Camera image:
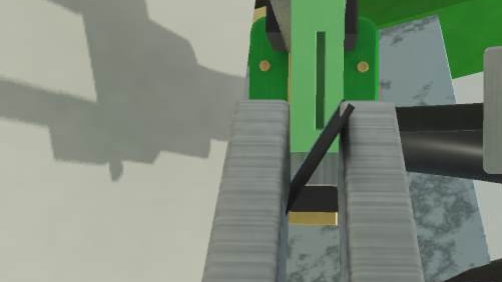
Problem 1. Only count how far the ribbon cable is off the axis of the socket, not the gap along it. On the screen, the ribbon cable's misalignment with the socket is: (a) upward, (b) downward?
(b) downward
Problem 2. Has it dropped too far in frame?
Yes
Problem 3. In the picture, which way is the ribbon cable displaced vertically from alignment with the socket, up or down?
Down
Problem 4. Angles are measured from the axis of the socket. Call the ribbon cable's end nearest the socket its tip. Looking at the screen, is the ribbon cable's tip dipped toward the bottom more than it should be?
Yes
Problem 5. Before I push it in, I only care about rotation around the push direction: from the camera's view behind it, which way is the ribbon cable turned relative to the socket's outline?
Clockwise
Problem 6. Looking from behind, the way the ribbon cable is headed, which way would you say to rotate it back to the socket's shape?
Counterclockwise.
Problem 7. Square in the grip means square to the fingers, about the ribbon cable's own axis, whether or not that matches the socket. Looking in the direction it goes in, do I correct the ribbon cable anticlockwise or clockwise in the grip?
anticlockwise
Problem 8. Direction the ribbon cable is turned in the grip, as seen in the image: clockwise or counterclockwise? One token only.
clockwise
